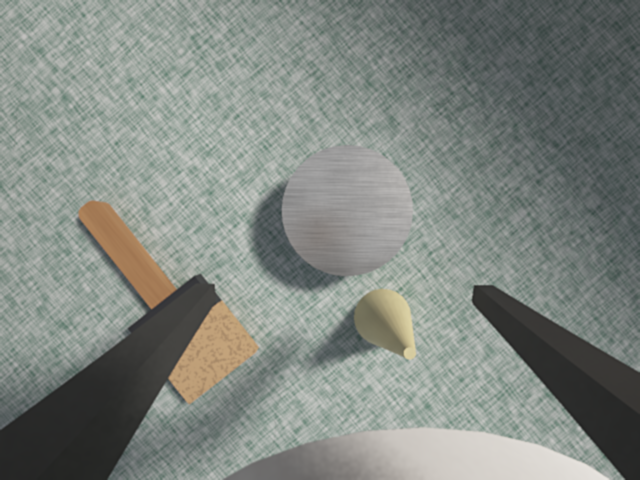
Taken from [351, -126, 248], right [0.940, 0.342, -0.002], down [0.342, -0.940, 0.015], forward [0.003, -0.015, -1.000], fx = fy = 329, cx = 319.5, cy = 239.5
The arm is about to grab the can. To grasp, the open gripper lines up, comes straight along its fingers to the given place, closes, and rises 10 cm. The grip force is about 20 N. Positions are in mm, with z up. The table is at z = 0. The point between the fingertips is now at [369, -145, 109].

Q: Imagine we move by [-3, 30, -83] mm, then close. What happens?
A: It's held firmly, and lifts cleanly.

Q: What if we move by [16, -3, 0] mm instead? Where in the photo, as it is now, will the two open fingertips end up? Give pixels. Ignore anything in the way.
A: [247, 311] and [504, 312]

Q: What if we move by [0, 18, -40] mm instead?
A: [249, 248] and [450, 249]

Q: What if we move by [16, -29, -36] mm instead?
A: [247, 341] and [451, 342]
